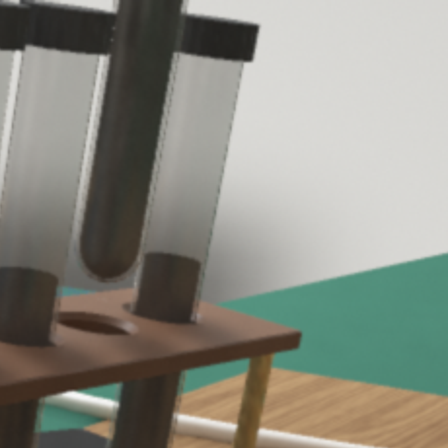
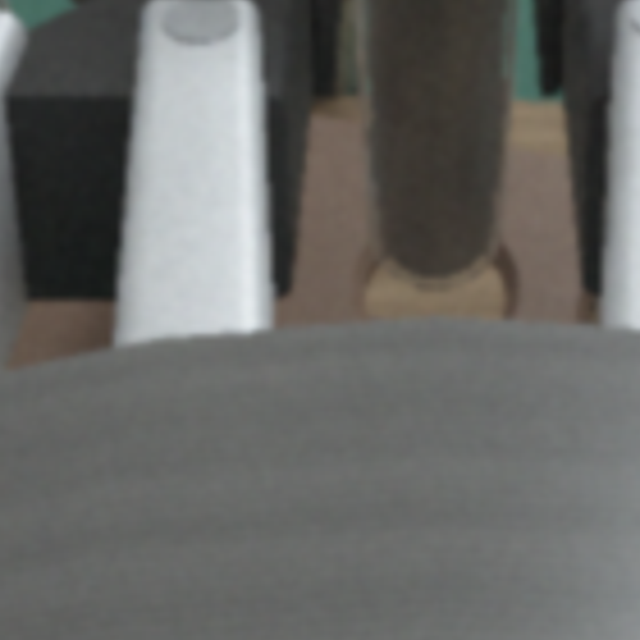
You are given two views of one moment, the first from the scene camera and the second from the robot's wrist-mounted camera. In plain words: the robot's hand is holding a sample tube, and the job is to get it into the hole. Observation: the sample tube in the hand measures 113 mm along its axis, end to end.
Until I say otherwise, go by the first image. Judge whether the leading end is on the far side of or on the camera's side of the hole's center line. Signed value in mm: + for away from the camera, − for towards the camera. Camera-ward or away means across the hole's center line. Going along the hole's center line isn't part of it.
-0.2
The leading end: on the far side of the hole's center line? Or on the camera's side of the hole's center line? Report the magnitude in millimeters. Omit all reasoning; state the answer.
Camera's side, 0.2 mm
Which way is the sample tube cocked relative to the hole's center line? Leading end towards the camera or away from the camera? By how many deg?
Towards, 0.1°
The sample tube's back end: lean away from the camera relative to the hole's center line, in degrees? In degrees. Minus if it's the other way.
0.1
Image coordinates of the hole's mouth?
(94, 323)
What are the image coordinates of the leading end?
(103, 281)
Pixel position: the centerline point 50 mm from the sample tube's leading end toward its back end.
(145, 33)
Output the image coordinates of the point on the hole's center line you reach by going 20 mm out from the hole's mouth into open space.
(110, 228)
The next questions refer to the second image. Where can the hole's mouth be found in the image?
(435, 286)
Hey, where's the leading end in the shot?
(435, 251)
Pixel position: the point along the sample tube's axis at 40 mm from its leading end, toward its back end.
(436, 45)
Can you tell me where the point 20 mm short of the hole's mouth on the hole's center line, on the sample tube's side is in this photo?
(435, 197)
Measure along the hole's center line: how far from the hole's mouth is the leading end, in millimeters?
9.0 mm
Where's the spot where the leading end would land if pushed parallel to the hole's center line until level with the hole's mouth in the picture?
(435, 290)
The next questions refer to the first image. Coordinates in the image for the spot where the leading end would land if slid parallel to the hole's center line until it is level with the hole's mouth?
(96, 323)
